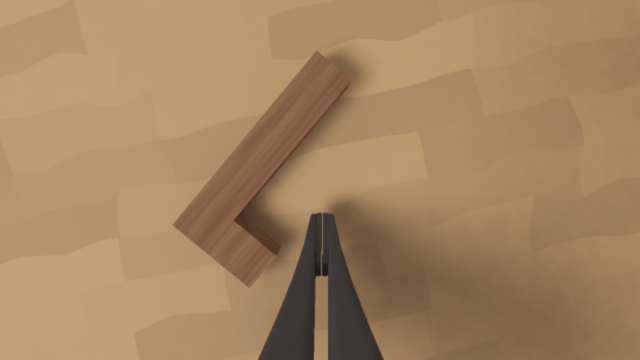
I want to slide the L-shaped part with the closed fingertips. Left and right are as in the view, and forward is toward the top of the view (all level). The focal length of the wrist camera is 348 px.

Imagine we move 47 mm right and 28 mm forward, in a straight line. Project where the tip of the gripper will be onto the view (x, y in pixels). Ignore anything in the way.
(448, 146)

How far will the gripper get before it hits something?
All the way

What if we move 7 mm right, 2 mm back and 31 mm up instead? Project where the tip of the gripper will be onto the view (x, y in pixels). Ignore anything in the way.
(345, 245)

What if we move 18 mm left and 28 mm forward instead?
(275, 146)
